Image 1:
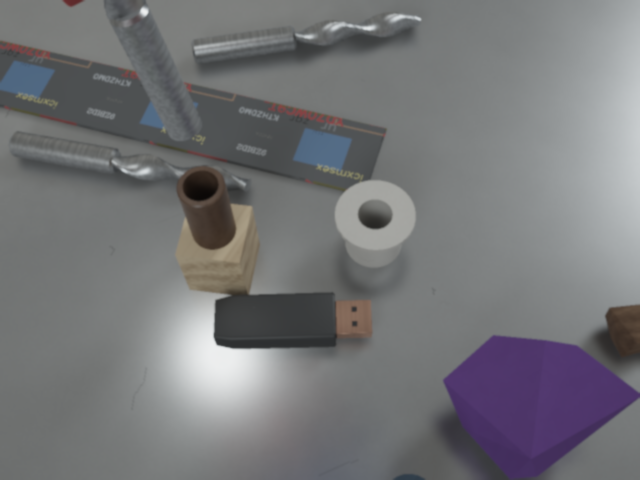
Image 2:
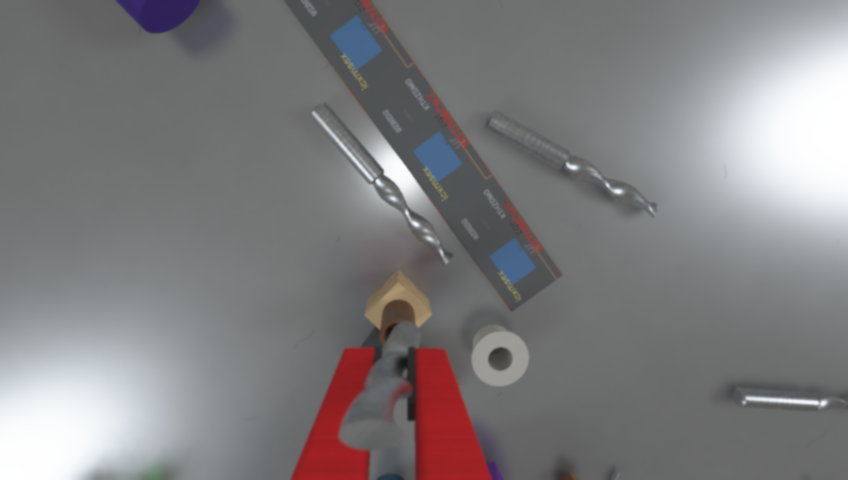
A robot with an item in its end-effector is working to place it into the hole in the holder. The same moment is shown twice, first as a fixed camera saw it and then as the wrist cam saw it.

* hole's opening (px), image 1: (200, 185)
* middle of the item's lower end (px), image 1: (186, 129)
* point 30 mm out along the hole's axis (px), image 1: (181, 124)
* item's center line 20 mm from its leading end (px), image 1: (160, 77)
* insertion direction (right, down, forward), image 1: [0.04, 0.47, 0.88]
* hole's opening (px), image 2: (398, 336)
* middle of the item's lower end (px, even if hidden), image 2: (406, 335)
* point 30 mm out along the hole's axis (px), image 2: (397, 368)
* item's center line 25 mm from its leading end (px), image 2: (401, 348)
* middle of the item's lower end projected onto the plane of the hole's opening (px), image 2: (405, 319)
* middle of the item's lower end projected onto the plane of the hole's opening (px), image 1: (196, 165)
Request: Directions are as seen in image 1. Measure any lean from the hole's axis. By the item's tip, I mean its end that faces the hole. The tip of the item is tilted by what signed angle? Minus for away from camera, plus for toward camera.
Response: +9°
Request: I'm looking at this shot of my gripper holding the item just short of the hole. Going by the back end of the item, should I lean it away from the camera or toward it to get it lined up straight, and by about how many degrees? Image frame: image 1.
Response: Toward the camera, 9°
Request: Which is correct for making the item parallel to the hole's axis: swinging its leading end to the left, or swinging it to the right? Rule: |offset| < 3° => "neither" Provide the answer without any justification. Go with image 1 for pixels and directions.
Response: left
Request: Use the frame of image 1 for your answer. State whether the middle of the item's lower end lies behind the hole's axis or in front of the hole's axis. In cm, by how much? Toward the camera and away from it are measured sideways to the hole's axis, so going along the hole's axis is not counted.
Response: 0.74 cm behind
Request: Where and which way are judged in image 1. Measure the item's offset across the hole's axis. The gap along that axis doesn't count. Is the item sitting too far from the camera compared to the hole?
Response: Yes
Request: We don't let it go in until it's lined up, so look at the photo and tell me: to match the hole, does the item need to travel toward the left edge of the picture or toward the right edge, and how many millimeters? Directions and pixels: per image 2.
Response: Toward the left edge, 3.0 mm
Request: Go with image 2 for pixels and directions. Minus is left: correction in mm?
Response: -3.0 mm
